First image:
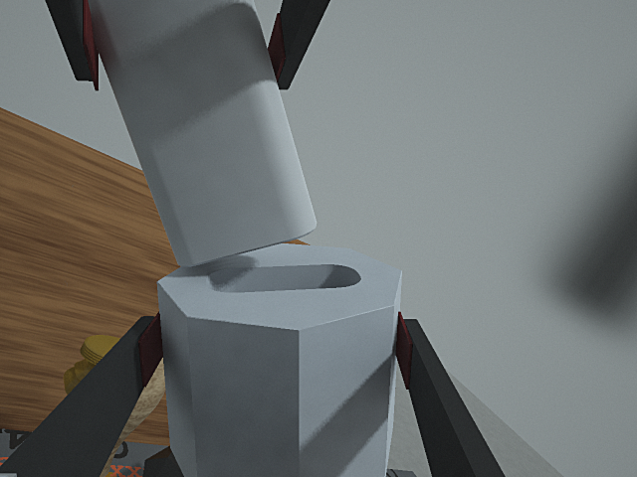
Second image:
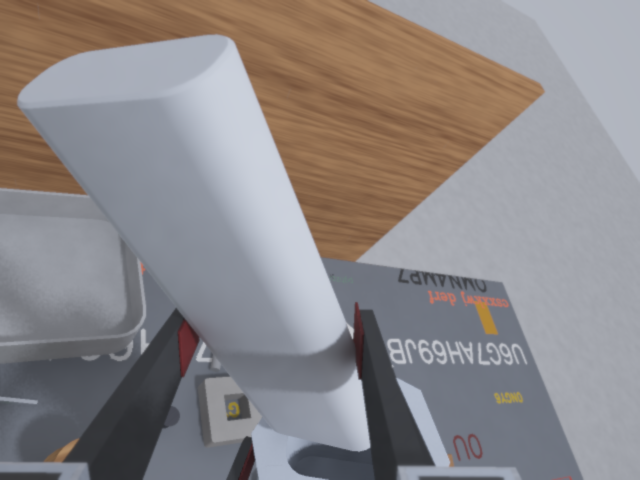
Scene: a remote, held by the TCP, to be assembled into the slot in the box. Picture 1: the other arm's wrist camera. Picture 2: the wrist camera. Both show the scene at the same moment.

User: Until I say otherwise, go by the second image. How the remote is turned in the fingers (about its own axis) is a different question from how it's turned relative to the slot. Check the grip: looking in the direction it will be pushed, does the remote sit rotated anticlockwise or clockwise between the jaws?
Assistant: It sits rotated clockwise between the jaws.
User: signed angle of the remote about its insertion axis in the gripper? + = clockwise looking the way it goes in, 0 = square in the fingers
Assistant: +19°
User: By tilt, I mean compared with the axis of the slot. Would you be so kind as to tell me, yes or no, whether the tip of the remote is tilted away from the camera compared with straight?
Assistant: No
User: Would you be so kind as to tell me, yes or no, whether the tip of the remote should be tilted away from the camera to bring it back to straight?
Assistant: Yes
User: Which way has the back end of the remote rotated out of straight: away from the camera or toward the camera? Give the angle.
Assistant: Away from the camera, 2°
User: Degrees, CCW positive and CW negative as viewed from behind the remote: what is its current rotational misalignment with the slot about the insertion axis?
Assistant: -10°
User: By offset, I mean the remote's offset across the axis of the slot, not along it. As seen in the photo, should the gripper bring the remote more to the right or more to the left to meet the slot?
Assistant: It should bring it more to the right.
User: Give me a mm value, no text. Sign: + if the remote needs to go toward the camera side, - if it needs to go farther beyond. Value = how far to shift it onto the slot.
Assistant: 7.9
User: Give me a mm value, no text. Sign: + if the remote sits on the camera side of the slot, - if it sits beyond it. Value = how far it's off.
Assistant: -7.9
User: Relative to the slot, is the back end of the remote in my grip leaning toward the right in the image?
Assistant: No
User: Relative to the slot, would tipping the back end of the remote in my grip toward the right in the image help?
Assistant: Yes
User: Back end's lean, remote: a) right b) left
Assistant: b
